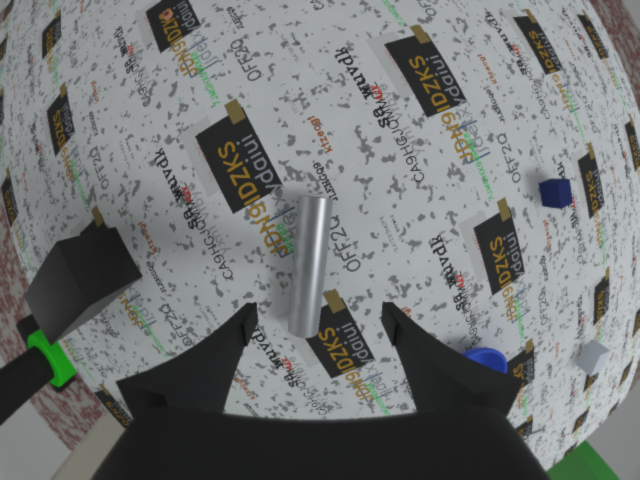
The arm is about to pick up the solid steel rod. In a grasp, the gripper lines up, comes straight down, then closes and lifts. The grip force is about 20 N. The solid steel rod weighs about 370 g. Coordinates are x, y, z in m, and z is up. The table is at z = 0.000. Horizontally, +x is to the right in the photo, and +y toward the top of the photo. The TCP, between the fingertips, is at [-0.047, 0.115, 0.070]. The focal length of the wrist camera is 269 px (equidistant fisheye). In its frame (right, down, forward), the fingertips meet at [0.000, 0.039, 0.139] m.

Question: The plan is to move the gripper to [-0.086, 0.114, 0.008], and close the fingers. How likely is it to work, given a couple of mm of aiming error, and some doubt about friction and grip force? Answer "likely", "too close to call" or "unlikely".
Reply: unlikely

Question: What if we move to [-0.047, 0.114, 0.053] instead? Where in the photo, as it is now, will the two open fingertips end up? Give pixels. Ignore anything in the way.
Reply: [263, 300] and [375, 299]

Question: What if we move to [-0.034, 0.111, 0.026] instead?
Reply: [289, 290] and [384, 289]

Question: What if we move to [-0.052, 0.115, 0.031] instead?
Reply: [261, 287] and [360, 286]

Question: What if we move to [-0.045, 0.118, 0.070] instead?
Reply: [260, 307] and [384, 306]

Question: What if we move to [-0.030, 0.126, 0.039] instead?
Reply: [292, 275] and [397, 273]

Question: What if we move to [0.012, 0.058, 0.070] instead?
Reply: [359, 390] and [455, 378]

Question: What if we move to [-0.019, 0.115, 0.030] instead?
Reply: [311, 287] and [407, 285]
